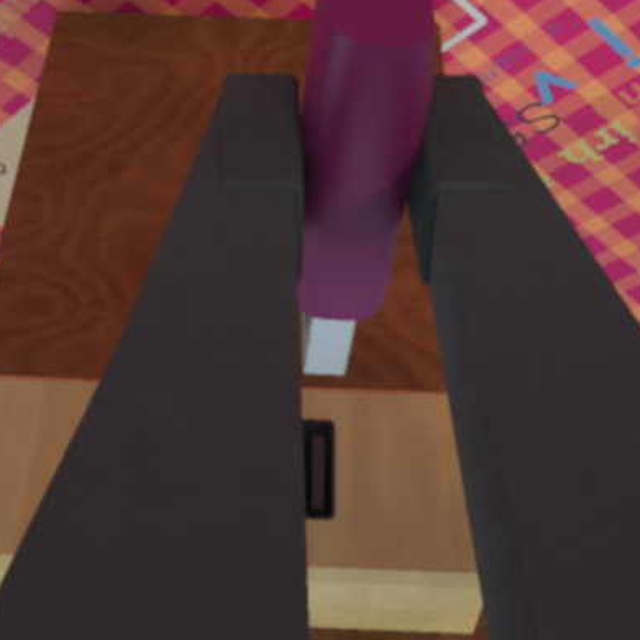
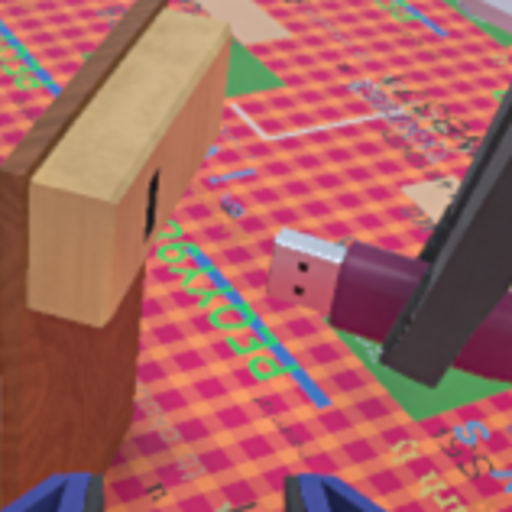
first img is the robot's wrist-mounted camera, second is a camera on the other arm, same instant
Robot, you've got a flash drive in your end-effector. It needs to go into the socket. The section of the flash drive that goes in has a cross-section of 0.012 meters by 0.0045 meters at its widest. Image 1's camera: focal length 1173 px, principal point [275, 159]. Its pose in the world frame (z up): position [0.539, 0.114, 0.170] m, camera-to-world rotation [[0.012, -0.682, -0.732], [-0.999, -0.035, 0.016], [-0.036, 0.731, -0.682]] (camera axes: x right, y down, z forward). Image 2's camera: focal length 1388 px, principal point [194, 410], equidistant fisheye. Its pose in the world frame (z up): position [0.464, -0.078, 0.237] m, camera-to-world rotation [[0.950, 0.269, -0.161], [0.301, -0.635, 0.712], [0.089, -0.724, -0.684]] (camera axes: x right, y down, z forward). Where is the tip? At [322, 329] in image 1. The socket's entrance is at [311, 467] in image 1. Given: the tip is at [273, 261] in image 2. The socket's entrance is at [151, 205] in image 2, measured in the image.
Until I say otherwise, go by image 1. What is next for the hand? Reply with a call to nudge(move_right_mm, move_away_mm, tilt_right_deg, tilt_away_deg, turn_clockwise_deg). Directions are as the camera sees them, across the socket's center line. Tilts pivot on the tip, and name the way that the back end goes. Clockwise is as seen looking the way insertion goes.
nudge(-0.2, -4.7, -3, -1, 2)
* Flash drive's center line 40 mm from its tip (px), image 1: [370, 52]
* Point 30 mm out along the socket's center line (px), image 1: [321, 324]
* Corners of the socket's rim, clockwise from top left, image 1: [291, 420], [332, 422], [332, 517], [288, 516]
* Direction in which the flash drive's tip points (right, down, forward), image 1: [-0.07, 0.69, 0.72]
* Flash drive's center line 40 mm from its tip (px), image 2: [497, 335]
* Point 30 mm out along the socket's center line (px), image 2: [320, 249]
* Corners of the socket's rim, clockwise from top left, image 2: [159, 167], [153, 227], [144, 243], [149, 182]
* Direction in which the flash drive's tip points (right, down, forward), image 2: [-0.93, -0.32, 0.19]
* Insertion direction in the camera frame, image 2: [-0.95, -0.27, 0.16]
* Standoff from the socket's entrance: 22.5 mm
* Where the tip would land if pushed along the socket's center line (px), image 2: [149, 228]
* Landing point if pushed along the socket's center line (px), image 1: [314, 433]
